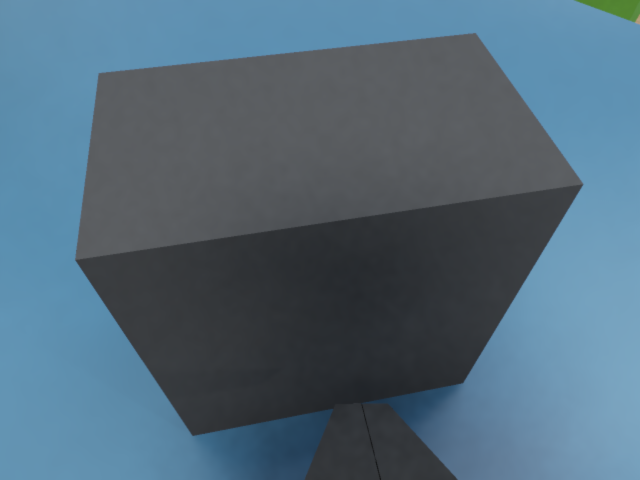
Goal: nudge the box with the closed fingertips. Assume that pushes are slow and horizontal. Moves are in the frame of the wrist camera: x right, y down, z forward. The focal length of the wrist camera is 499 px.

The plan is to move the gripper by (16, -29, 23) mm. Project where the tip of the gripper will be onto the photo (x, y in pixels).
(414, 274)

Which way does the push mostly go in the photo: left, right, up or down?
up

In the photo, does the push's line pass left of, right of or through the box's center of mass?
Right of it

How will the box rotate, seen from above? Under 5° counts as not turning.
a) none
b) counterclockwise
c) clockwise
b

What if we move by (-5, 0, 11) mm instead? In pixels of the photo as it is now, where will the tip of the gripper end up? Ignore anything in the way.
(338, 398)

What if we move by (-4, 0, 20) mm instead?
(339, 387)

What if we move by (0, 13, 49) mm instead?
(348, 400)
